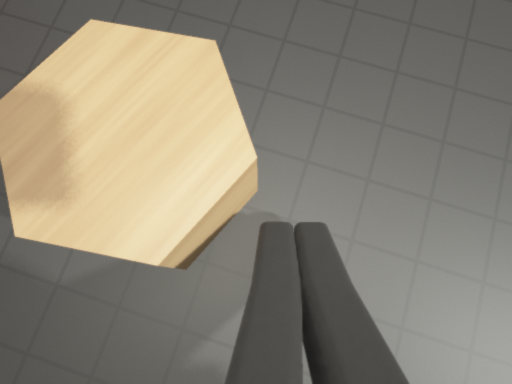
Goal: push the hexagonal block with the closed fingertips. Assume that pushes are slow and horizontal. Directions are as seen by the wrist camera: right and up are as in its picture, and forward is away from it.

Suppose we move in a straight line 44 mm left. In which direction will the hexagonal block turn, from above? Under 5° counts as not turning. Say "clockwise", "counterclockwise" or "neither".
clockwise

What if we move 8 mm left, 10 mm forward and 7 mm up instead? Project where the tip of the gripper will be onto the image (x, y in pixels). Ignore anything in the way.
[266, 221]

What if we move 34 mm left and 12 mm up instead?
[180, 207]
